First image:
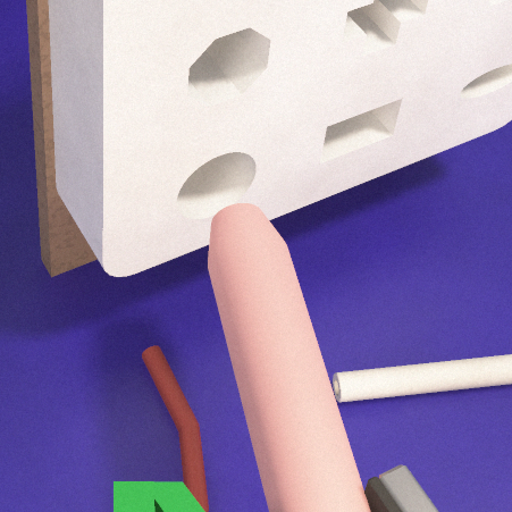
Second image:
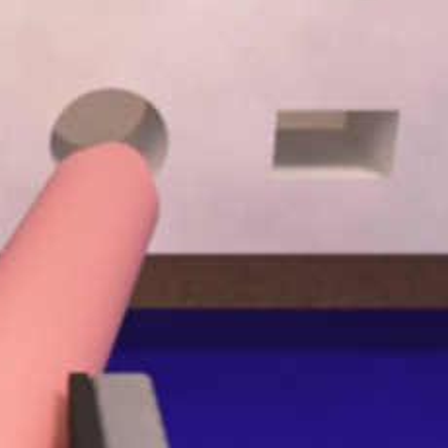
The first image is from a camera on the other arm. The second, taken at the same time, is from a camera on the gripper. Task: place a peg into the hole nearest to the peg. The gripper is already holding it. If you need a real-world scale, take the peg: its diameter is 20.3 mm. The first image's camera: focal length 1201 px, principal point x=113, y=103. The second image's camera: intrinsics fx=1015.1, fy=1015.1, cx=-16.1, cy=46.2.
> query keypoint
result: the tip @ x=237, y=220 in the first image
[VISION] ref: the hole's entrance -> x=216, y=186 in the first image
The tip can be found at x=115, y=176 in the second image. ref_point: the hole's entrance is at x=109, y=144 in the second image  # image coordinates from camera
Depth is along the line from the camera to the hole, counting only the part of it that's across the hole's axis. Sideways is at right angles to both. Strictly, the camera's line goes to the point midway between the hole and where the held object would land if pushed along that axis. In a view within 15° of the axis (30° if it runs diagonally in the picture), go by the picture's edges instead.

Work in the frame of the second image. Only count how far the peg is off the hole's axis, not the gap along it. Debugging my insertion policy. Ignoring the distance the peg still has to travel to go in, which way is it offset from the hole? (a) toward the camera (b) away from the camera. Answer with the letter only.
b
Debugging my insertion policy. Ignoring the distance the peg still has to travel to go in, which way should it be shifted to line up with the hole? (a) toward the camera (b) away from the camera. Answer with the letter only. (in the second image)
a
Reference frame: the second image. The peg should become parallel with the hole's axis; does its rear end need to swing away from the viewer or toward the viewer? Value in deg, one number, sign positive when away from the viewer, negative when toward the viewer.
+6.0
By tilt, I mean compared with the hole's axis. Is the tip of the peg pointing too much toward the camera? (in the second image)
No
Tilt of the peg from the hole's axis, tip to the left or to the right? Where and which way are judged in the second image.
right
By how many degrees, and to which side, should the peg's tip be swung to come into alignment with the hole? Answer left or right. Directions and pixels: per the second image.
16.9 degrees, left
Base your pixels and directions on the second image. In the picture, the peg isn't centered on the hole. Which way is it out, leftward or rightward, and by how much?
Leftward, 0.6 mm
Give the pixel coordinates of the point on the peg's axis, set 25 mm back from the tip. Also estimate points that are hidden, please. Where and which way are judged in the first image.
x=259, y=300
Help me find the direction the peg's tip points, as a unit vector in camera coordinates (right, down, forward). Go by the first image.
[-0.15, -0.70, 0.70]
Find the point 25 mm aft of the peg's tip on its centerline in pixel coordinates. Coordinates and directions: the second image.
x=86, y=233
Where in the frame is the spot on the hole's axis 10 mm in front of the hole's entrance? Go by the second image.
x=115, y=164
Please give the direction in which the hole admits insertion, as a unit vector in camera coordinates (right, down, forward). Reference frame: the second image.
[0.00, -0.28, 0.96]
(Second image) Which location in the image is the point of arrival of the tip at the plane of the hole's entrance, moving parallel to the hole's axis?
x=108, y=154
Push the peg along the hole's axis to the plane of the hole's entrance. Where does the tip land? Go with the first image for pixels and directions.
x=216, y=191
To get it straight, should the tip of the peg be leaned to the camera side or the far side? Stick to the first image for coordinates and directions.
Lean it 8.4° to the camera side.
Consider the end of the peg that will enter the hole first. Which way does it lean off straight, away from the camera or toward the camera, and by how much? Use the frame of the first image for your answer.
Away from the camera, 8.4°
